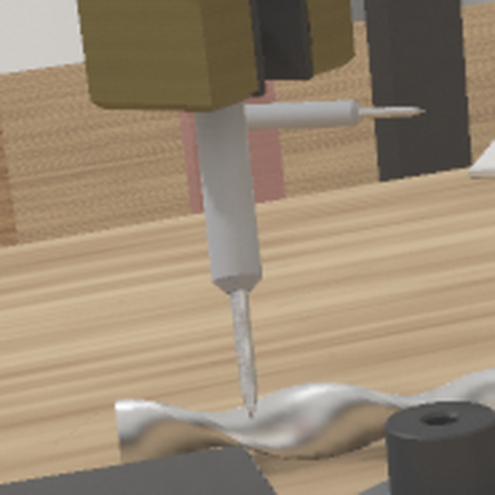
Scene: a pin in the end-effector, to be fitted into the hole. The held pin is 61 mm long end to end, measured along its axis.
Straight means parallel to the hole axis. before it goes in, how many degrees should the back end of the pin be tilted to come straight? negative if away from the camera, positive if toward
+25°
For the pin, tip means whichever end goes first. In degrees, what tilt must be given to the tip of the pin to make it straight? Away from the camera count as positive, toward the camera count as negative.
+25°
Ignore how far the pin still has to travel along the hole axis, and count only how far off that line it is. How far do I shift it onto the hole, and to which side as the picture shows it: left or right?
26.7 mm to the right
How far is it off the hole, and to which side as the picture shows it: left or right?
26.7 mm to the left
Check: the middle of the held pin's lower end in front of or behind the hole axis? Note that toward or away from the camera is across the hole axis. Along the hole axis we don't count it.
behind
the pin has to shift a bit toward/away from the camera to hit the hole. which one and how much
toward, 3.1 mm
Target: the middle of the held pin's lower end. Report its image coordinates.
(252, 418)
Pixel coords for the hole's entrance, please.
(441, 418)
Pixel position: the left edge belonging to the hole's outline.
(423, 419)
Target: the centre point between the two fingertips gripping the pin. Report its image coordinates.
(227, 86)
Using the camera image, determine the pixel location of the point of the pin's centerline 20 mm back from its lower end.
(237, 279)
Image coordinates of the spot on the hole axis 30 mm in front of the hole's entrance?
(424, 208)
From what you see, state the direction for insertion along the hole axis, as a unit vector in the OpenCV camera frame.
[0.08, 0.91, 0.40]
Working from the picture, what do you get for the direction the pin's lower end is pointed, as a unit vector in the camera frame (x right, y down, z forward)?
[0.11, 0.99, -0.02]
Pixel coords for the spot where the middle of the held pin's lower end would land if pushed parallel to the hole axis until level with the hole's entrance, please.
(253, 429)
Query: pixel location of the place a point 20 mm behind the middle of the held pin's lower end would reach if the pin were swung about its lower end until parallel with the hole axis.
(236, 281)
